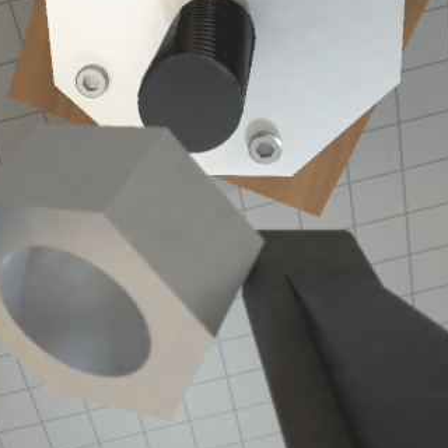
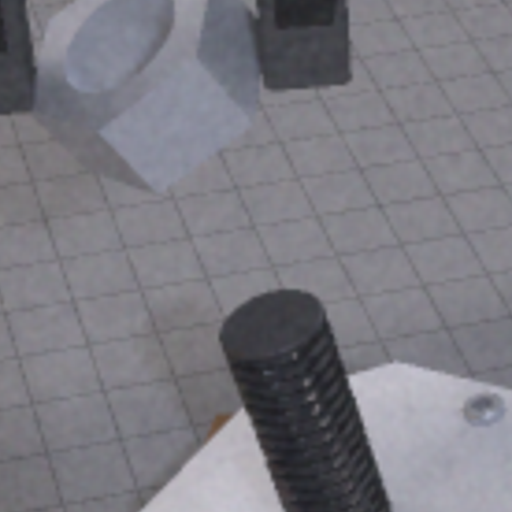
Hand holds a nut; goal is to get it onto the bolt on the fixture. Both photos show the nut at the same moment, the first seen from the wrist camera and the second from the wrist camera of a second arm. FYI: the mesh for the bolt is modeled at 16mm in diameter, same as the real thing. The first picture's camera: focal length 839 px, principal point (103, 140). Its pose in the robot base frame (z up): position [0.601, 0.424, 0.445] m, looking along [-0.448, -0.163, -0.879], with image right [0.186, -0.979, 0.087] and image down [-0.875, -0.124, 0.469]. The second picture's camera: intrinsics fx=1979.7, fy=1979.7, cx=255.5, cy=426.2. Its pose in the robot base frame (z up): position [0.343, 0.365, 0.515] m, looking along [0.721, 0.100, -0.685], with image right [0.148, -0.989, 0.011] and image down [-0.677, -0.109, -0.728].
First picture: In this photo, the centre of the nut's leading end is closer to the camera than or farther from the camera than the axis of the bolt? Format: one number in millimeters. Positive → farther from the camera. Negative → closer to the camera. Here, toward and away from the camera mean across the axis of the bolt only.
+0.9

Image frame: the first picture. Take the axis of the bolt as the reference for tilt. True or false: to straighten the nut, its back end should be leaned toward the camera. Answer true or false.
true

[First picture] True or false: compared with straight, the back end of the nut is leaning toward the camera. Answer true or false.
false

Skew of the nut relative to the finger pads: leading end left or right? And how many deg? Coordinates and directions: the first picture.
27° right

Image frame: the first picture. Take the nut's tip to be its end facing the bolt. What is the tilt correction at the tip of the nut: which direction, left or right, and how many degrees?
Left, 11°

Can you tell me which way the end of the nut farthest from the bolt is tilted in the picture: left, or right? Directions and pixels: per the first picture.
Left

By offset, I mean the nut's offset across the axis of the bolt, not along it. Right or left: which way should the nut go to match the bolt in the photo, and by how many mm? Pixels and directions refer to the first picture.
Right, 1.5 mm

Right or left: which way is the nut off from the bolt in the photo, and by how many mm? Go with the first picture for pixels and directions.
Left, 1.5 mm
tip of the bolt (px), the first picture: (189, 106)
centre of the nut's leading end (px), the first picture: (133, 225)
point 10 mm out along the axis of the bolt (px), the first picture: (180, 131)
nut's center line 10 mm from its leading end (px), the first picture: (89, 288)
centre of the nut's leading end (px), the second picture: (178, 104)
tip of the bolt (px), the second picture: (270, 320)
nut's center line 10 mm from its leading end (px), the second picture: (135, 56)
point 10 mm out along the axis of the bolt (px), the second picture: (250, 263)
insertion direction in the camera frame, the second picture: [0.28, 0.75, 0.60]
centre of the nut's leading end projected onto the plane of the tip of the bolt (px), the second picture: (259, 325)
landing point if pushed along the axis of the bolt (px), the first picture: (177, 108)
